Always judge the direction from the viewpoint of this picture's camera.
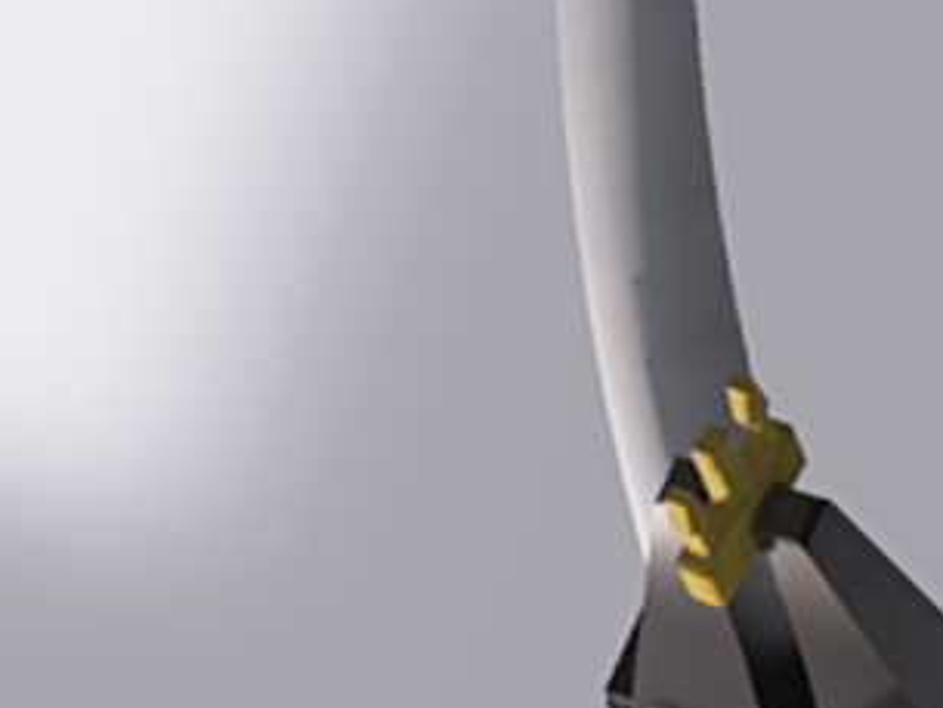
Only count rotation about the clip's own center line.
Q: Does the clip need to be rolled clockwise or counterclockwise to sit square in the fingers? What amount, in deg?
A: 5 degrees counterclockwise

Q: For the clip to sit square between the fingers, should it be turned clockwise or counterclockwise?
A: Counterclockwise
